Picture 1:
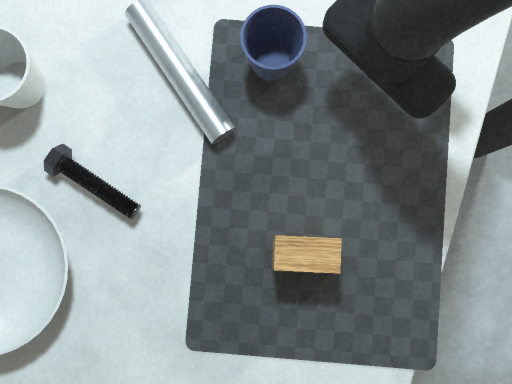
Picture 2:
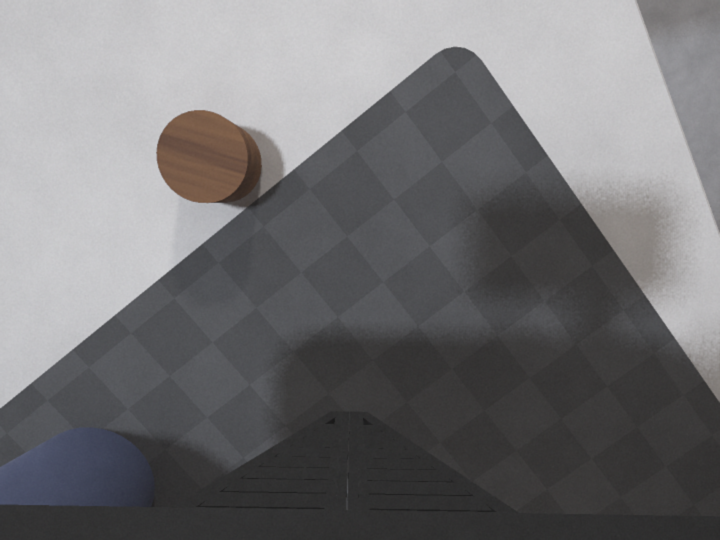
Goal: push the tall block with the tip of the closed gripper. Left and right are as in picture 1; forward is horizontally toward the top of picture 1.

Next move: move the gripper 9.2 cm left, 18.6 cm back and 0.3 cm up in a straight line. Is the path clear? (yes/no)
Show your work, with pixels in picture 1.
Path of the gripper's tip: [372, 75] to [285, 253]
Height above the table: 4.8 cm to 5.2 cm
After 17.4 cm, a finger hits the tall block at [304, 236].
Answer: no
